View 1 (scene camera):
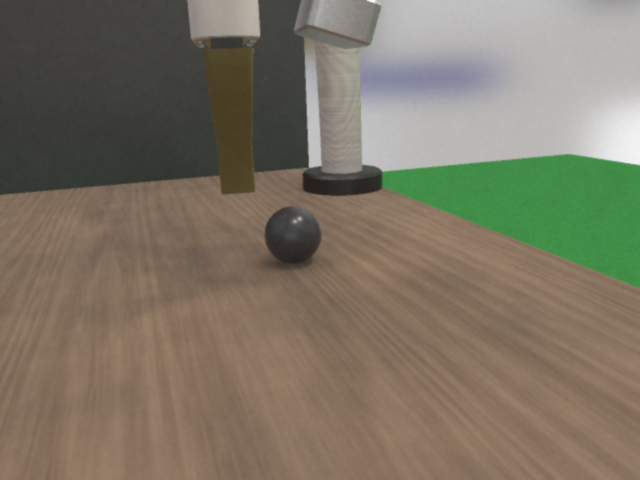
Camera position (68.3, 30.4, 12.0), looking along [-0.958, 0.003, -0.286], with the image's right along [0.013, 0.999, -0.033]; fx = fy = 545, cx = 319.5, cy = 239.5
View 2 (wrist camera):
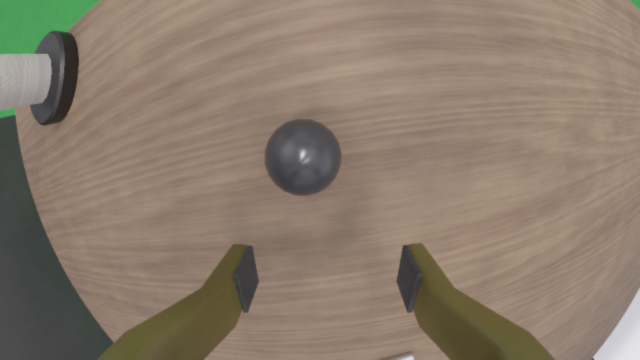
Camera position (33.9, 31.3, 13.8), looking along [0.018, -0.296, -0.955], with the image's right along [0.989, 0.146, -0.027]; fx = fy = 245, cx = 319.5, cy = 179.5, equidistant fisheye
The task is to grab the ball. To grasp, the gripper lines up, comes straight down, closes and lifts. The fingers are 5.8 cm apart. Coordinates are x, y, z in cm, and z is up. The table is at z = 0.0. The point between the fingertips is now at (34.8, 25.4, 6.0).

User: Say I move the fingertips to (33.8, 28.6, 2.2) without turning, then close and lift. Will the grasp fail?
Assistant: No.

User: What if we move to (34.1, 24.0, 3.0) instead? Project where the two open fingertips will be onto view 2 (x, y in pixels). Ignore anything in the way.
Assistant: (255, 249) and (363, 250)
